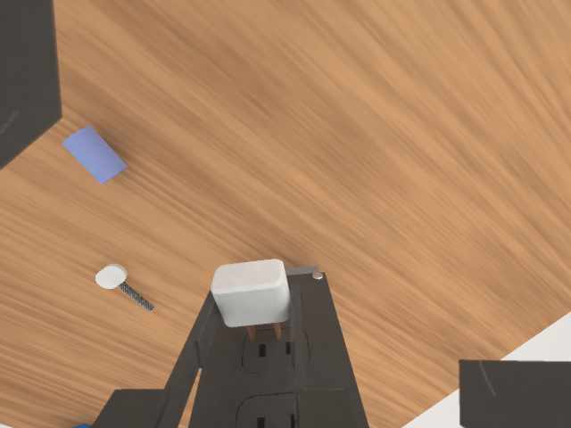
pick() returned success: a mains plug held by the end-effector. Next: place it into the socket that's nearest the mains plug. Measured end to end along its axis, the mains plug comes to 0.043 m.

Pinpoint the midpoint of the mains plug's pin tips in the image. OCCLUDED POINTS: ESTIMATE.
(266, 334)
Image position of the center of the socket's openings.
(275, 348)
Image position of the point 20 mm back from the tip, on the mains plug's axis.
(258, 308)
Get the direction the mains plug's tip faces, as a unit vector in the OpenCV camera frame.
[0.14, 0.81, 0.57]
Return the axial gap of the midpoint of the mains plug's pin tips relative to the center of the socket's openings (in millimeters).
1.7
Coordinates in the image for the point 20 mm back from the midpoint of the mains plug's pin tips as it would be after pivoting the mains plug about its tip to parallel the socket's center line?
(262, 303)
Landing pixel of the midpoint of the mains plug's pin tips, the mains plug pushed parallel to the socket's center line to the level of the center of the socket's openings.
(266, 337)
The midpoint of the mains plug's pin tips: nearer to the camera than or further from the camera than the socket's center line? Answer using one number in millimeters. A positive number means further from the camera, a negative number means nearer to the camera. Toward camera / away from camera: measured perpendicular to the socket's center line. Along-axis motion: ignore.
+7.6
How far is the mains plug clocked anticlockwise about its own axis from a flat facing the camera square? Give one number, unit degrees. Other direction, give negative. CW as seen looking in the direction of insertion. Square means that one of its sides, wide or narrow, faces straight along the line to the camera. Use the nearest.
-18
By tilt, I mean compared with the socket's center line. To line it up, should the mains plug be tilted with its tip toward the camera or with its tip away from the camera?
Tilt it 9° with its tip toward the camera.
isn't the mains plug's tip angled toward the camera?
no
